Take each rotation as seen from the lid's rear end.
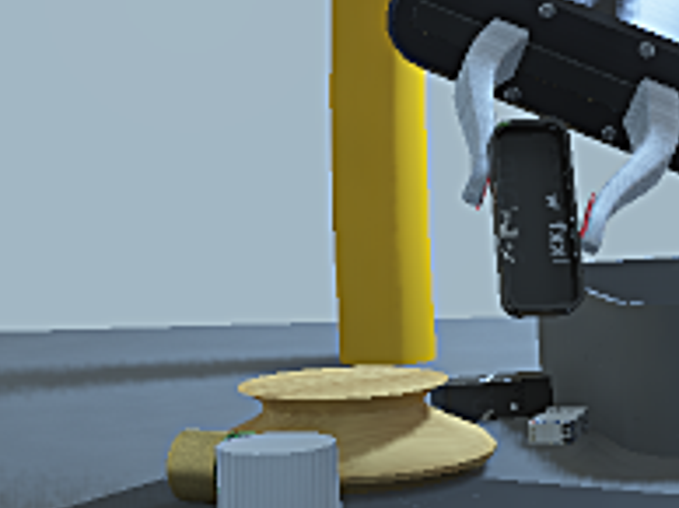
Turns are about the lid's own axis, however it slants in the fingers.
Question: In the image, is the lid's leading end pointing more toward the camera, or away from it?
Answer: Toward
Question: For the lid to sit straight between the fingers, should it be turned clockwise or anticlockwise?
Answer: Anticlockwise
